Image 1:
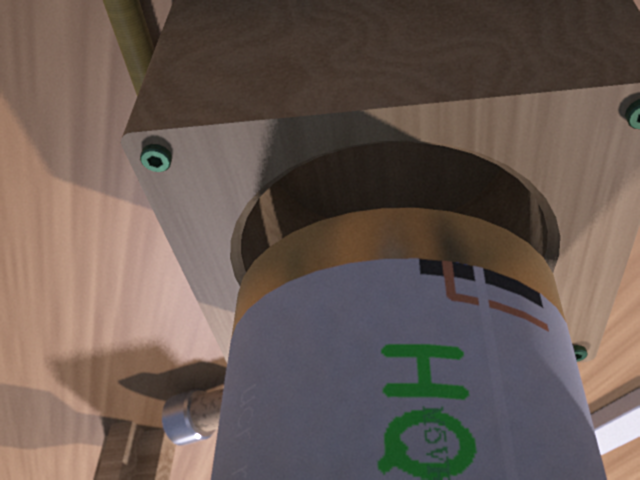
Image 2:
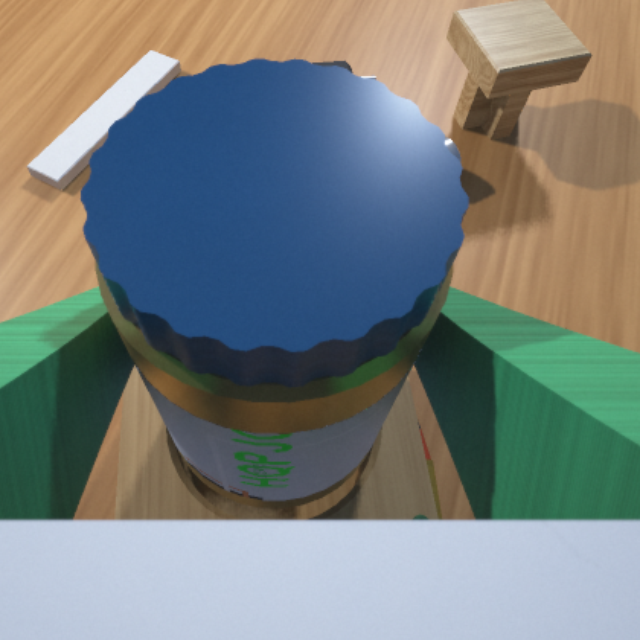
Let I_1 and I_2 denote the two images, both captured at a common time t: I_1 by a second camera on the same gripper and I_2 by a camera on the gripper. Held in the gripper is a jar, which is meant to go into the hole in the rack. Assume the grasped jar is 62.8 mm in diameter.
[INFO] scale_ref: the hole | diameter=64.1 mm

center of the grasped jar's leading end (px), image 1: x=393, y=307
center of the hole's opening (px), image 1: x=391, y=266
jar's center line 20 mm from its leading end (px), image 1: x=398, y=398
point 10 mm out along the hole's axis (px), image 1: x=393, y=305
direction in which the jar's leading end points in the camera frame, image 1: [0.03, -0.76, 0.65]
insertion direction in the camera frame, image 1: [0.03, -0.75, 0.66]
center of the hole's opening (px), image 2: x=274, y=415
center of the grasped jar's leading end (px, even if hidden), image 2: x=274, y=400
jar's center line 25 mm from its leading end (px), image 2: x=274, y=366
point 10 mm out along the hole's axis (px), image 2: x=274, y=404
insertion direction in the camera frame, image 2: [0.00, 0.51, 0.86]
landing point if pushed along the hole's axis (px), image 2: x=274, y=410
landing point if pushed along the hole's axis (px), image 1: x=391, y=270

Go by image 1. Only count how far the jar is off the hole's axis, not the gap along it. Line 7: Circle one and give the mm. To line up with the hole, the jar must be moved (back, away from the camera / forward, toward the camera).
Forward, toward the camera, 1 mm

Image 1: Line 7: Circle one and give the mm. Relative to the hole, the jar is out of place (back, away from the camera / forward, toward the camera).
Back, away from the camera, 1 mm

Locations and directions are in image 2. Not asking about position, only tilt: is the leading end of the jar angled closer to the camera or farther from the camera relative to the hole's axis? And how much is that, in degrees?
0.9° closer

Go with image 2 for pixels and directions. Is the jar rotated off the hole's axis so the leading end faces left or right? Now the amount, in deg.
0.0°
